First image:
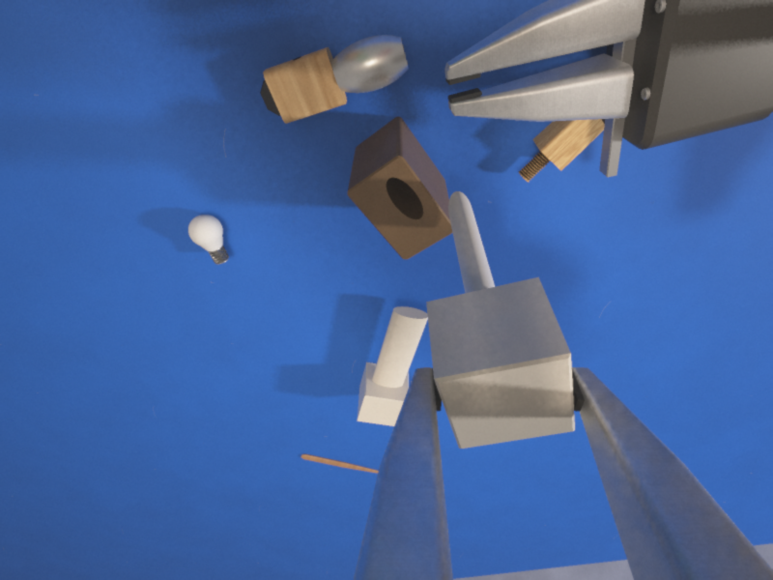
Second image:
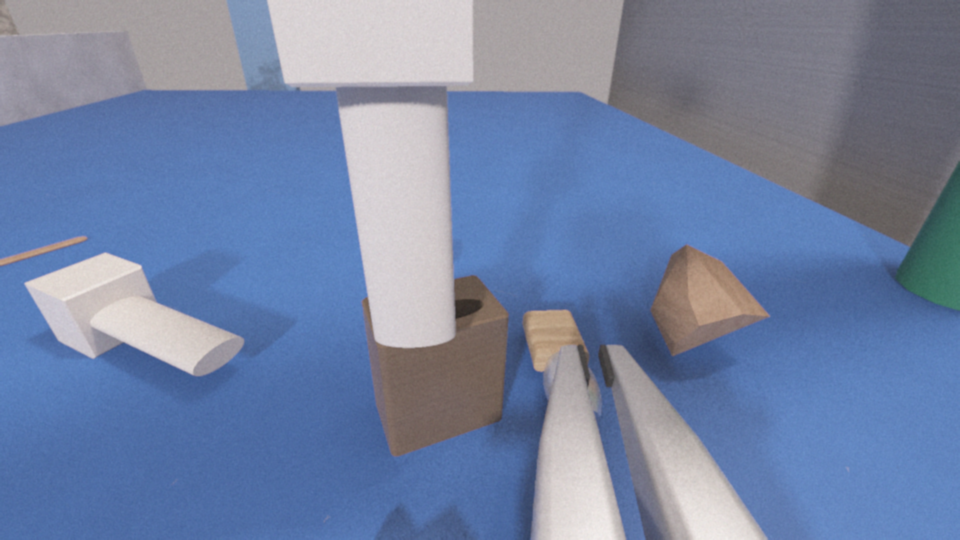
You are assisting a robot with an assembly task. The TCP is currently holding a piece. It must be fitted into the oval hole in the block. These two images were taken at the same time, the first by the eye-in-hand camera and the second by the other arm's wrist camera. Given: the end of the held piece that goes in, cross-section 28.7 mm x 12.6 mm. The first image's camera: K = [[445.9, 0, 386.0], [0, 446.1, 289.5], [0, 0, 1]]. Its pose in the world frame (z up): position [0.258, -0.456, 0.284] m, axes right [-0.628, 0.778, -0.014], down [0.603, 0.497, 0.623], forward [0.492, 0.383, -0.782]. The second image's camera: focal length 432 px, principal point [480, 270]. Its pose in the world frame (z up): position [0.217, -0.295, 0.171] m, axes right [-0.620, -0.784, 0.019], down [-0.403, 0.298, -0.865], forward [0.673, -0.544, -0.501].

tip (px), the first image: [461, 214]
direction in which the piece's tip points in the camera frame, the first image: [0.00, -0.64, 0.77]
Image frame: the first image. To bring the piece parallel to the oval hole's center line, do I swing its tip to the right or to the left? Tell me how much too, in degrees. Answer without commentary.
0°
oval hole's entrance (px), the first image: [405, 199]
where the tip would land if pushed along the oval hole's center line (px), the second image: [416, 353]
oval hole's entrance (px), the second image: [451, 309]
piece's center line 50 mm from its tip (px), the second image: [402, 204]
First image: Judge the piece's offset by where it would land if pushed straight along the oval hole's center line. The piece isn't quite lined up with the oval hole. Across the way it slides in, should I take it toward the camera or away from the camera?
toward
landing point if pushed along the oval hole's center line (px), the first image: [459, 207]
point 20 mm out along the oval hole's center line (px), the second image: [450, 269]
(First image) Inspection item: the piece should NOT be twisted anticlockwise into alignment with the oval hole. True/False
False
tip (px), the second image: [415, 335]
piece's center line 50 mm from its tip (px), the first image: [475, 271]
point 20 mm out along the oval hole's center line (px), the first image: [405, 217]
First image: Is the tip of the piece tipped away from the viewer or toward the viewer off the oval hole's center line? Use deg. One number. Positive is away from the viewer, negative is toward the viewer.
-1
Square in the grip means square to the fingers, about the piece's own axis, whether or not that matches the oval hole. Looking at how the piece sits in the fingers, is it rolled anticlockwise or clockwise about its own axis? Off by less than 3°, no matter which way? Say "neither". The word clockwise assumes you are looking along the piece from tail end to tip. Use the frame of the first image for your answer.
anticlockwise
